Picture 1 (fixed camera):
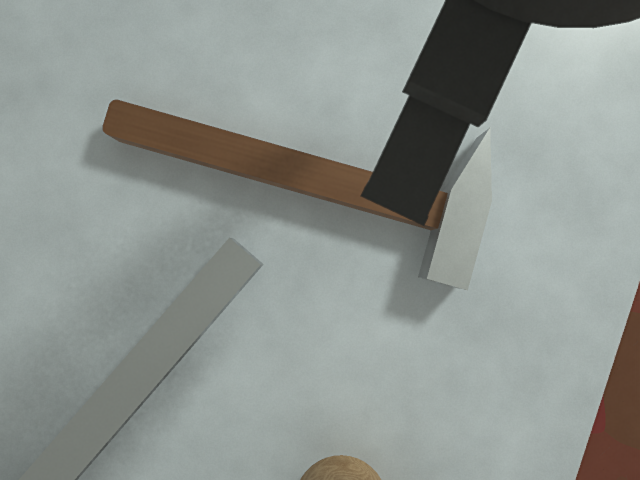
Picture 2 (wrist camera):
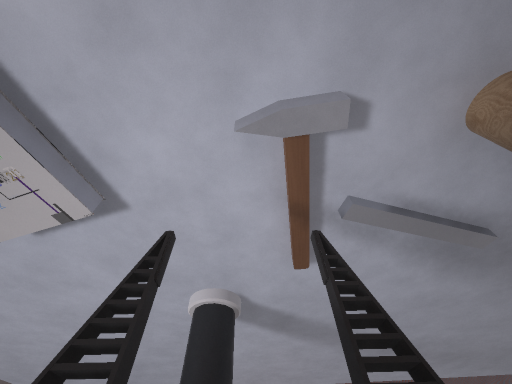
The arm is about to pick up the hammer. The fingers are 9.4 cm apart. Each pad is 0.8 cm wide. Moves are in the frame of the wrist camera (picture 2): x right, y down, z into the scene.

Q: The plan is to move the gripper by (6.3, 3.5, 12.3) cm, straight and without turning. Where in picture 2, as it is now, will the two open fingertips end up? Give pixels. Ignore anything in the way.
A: (262, 244) and (337, 243)

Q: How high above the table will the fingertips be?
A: 1.8 cm

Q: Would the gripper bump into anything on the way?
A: No.

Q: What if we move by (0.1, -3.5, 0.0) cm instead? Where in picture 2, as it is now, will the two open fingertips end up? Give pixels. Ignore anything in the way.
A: (176, 183) and (312, 183)

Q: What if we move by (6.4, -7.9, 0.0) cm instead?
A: (268, 119) and (402, 120)
